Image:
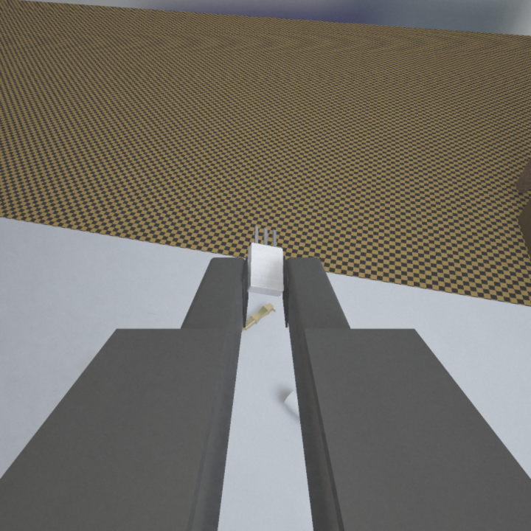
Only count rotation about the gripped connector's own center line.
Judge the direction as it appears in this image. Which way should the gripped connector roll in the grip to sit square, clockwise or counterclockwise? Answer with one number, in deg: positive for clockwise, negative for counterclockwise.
-18

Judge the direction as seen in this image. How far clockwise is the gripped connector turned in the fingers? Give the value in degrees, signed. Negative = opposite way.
18

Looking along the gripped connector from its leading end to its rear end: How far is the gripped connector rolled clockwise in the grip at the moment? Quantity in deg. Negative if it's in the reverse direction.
-18

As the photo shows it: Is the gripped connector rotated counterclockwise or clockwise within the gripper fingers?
clockwise
